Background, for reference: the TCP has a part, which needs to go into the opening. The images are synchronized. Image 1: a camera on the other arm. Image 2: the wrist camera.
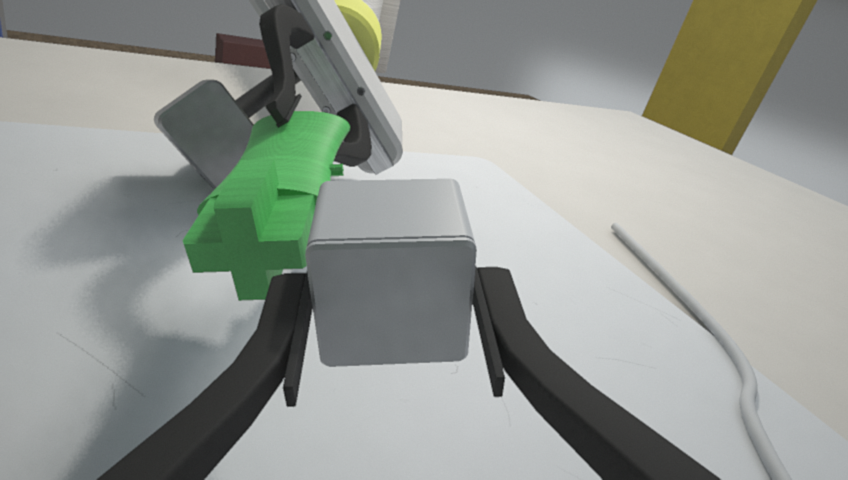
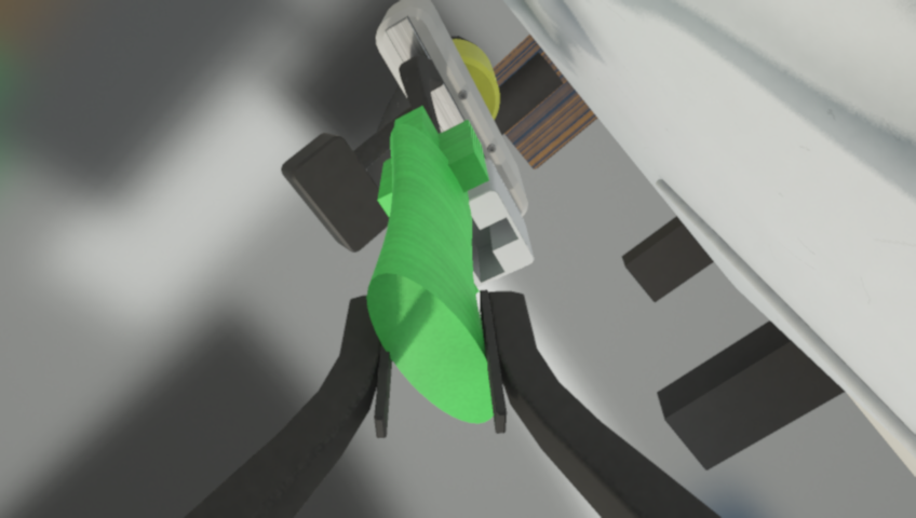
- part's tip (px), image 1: [244, 256]
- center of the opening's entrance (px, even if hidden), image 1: [391, 238]
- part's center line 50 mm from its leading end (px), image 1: [280, 174]
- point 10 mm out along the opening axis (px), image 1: [390, 218]
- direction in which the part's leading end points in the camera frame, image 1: [0.05, 0.54, -0.84]
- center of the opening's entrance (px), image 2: [473, 246]
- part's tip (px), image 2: [432, 152]
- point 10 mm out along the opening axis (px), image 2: [475, 261]
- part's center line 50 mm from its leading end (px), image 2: [434, 229]
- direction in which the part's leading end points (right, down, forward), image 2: [-0.05, -0.55, 0.84]
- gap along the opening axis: 0.5 mm
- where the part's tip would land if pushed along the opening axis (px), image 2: [432, 151]
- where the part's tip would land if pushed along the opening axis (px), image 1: [243, 258]
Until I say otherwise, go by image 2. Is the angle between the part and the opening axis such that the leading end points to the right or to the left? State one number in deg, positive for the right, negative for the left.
-1
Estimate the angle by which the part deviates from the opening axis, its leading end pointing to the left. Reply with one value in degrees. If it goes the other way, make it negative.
1
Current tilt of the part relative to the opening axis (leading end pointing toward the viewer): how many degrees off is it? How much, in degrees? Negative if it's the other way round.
1
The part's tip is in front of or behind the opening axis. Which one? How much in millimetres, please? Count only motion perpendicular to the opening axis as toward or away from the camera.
in front, 36.6 mm
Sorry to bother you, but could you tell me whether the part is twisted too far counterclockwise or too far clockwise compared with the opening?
Clockwise
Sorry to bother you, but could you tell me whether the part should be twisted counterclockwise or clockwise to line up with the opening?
Counterclockwise
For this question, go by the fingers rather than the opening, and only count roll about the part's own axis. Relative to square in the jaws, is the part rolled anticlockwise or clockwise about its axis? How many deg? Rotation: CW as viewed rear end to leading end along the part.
anticlockwise, 27°
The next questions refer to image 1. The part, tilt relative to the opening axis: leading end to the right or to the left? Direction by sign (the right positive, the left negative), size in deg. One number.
-1
